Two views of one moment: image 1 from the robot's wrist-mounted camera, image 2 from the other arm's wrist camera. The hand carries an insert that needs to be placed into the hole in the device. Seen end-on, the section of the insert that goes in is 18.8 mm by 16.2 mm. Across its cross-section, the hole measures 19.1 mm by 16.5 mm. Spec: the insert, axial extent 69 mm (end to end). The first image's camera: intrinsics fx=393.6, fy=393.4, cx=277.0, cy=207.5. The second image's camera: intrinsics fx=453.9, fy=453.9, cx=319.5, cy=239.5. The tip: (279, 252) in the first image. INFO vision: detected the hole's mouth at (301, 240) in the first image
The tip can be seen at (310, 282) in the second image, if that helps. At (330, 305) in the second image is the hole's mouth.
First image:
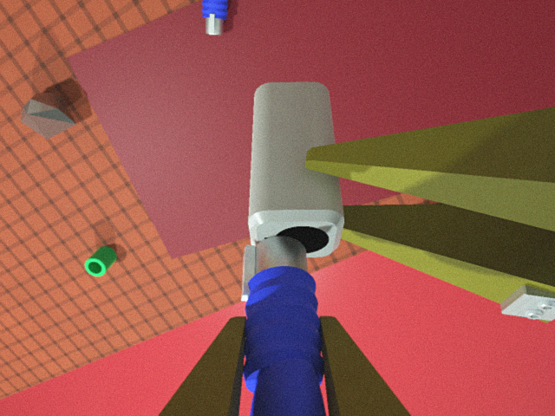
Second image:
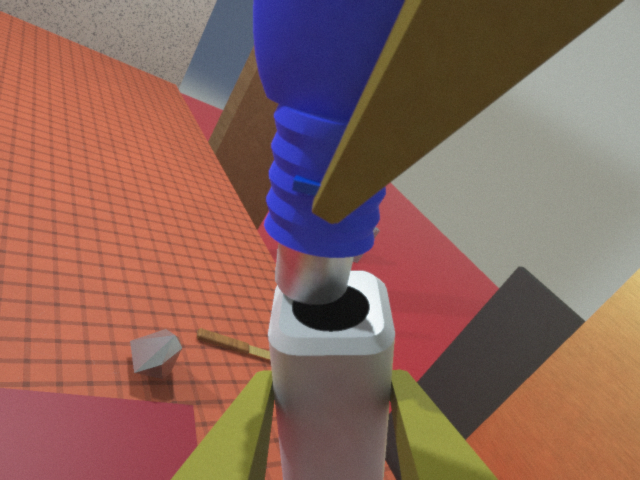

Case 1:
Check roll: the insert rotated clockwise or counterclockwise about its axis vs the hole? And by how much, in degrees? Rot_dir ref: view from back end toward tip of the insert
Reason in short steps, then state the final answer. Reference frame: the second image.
Across its tip, its midline runs from (278, 273) to (344, 290)
Matched to the hole, that would run from (276, 277) to (344, 286)
So it's rolled about 12° clockwise
Answer: Clockwise, 12 degrees
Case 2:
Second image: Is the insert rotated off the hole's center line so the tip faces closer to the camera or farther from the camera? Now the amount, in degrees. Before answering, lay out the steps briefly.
If it were straight, the insert would be seen about 55° from end-on
It's seen about 54° from end-on
Its back end leans 55 - 54 = 1° closer to the camera, so its tip points farther from the camera
Answer: Farther, 1 degree
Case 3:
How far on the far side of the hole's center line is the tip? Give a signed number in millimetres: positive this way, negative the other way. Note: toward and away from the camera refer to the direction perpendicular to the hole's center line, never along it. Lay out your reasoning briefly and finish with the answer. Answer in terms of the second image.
The second image: tip at (310, 282), hole at (330, 305)
The first image: tip at (279, 252), hole at (301, 240)
Let g be the gap along the axis, d the offset away from the second image's camera, and s the offset to the right in the second image
s ≈ -4.2 mm
In the second image it looks 5.2 mm out along the axis: 0.79 g + 0.62 d + 0.02 s = 5.2
In the first image it looks -6.8 mm across the axis (right is positive): -1.0 d + 0.03 s = -6.8
Solving: g = 1.5 mm, d = 6.7 mm
Answer: +6.7
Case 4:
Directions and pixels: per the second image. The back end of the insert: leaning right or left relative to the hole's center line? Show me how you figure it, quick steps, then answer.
Tip at (310, 282)
50 mm back along its center line: (350, 41)
If it were straight, that would be at (301, 37)
The difference has a component of 48.9 px right
At about 6.0 px/mm, that's 48.9 / 6.0 = 8.2 mm
Its back end leans asin(8.2 / 50) = 9° that way, so its tip points left
Answer: Right
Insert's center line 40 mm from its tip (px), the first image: (284, 388)
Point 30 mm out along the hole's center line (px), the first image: (305, 343)
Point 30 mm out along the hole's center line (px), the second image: (329, 171)
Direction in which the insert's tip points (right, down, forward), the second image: [-0.14, 0.85, 0.52]
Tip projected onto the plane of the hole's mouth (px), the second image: (311, 287)
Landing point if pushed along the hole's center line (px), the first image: (279, 248)
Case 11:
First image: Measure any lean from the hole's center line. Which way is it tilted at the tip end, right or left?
left
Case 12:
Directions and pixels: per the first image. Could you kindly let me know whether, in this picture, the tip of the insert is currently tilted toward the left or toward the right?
The tip is tilted toward the left.
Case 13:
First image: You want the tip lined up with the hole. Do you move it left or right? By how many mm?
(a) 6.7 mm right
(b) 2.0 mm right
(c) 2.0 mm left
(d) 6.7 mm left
a
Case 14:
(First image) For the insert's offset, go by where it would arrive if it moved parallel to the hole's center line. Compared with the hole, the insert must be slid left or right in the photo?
Right
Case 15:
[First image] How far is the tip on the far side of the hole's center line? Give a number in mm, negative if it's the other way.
+4.2
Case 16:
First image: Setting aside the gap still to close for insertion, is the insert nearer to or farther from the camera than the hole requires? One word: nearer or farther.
farther
